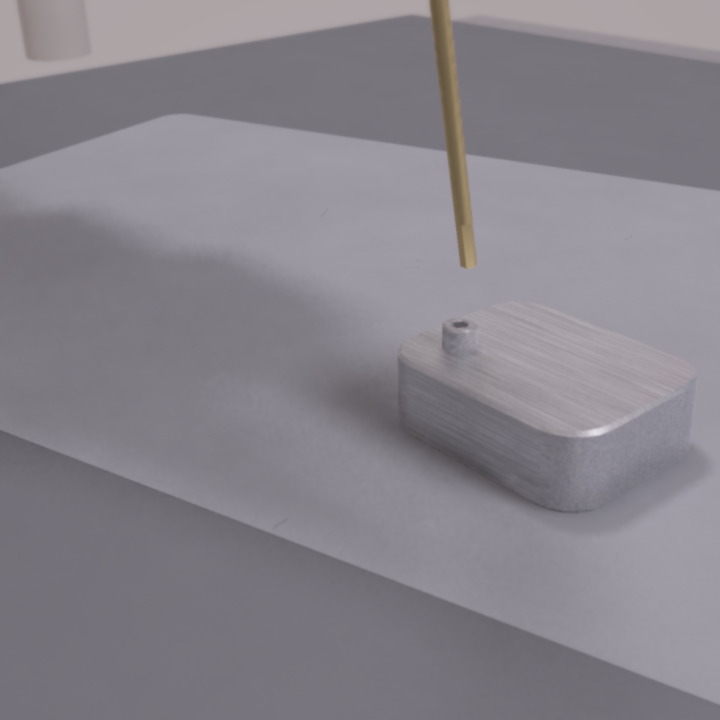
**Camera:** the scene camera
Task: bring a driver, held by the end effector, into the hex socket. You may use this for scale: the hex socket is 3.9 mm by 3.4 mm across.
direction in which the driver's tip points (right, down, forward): [0.15, 0.83, 0.53]
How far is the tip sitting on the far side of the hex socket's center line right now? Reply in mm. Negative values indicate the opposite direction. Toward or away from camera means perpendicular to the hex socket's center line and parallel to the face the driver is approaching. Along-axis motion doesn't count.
0.2
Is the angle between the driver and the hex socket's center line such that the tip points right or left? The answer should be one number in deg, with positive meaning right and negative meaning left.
6
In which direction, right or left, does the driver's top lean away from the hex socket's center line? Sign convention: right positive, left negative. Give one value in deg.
-6
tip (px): [468, 265]
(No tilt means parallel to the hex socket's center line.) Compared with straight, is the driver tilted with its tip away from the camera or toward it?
It's tilted with its tip away from the camera.
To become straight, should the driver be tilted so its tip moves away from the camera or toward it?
It should be tilted so its tip moves toward the camera.
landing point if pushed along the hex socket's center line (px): [467, 323]
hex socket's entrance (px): [459, 323]
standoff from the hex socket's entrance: 13.1 mm
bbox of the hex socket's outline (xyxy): [451, 320, 468, 327]
